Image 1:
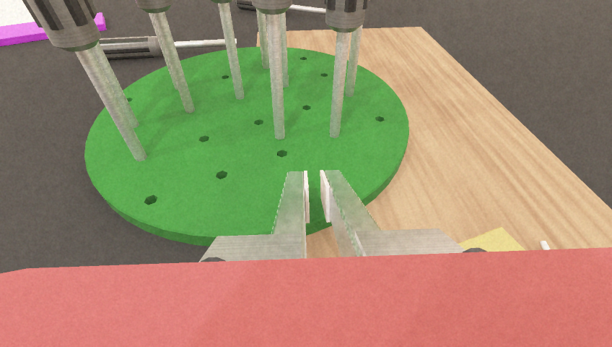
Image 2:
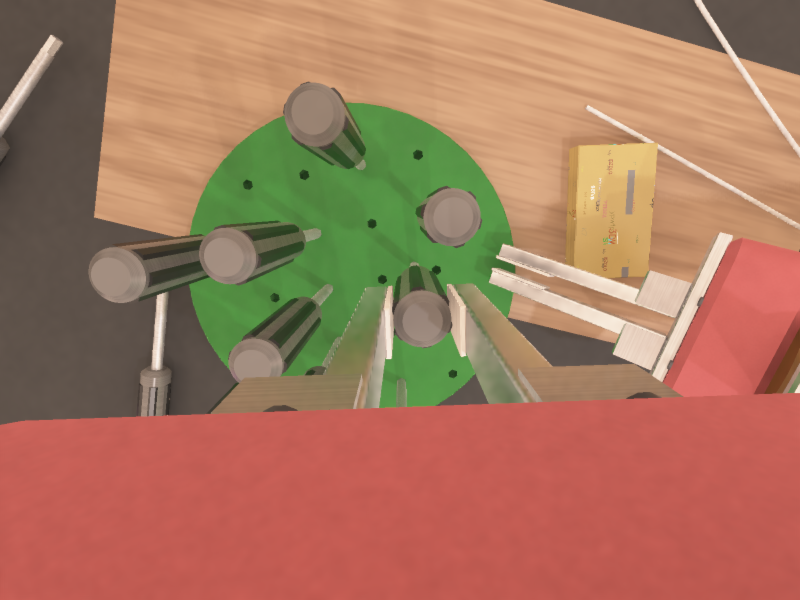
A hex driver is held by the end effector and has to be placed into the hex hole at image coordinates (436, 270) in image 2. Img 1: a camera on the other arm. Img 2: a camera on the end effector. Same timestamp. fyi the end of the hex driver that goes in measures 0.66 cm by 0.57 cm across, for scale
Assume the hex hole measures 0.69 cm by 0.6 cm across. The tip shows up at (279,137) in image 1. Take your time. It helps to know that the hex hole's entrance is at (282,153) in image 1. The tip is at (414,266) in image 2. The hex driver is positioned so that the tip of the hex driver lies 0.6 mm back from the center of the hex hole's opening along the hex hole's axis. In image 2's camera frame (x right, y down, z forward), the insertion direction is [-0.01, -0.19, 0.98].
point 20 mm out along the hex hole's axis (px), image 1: (280,126)
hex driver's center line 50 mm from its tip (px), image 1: (275,60)
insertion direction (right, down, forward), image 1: [0.00, 0.70, 0.71]
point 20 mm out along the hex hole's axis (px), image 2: (438,274)
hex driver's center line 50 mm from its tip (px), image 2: (415,276)
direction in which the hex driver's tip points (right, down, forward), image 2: [-0.01, -0.17, 0.98]
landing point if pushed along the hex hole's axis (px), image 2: (414,265)
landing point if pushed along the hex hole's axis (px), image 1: (280,137)
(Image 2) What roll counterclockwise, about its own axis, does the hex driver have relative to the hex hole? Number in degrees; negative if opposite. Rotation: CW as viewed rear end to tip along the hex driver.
-8
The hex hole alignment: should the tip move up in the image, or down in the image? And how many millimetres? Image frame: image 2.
down, 2.9 mm
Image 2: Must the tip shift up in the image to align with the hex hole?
no
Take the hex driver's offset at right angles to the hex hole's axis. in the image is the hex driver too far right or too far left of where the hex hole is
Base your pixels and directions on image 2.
too far left
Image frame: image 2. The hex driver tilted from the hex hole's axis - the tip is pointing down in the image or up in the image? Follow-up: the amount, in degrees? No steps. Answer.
down, 1°
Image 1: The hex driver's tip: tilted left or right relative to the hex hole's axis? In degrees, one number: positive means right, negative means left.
-1
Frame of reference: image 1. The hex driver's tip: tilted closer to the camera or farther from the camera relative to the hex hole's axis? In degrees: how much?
closer, 1°
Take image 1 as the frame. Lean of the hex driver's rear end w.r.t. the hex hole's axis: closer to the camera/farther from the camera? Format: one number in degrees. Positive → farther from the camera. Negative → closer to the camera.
1
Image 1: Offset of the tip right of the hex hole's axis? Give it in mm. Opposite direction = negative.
-0.6
